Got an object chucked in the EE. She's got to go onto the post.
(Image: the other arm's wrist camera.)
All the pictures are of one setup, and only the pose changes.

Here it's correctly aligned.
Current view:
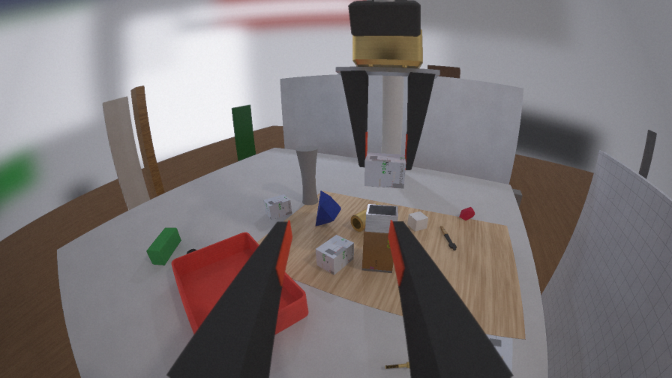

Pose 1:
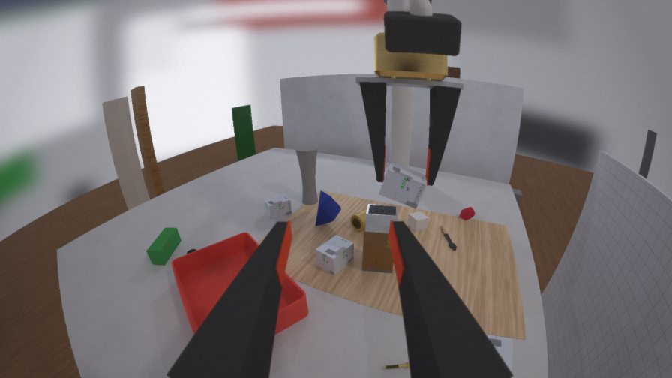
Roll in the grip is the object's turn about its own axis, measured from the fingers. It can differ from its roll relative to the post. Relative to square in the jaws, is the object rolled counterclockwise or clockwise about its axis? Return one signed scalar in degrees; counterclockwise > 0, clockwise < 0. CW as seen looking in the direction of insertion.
-7.1

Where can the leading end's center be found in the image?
(398, 196)

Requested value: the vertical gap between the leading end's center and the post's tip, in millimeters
25 mm
